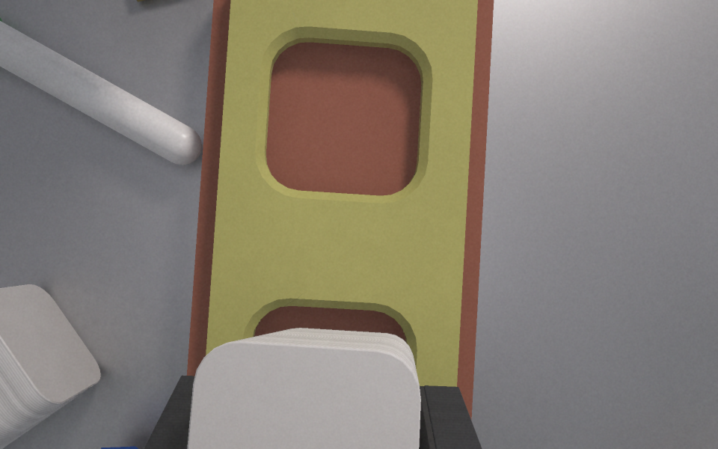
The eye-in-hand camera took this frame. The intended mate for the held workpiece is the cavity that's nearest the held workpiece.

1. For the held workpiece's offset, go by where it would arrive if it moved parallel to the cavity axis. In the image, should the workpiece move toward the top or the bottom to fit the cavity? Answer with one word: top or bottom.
top

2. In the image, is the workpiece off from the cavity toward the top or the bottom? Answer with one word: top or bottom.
bottom
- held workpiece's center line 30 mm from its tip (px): (319, 434)
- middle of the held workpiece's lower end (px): (339, 404)
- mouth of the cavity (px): (327, 388)
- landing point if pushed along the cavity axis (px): (338, 392)
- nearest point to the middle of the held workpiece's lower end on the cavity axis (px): (326, 400)
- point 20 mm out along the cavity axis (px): (326, 413)
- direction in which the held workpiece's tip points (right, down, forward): [0.08, 0.14, 0.99]

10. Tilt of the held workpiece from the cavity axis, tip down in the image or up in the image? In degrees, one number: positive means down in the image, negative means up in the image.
6

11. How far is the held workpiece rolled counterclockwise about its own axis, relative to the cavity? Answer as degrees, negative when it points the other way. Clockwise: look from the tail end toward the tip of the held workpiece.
0

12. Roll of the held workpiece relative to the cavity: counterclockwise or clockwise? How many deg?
0°

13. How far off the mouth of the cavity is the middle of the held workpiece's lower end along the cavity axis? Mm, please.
Hard to tell from nearly end-on: roughly 0 to 12 mm. A look from the side would help.
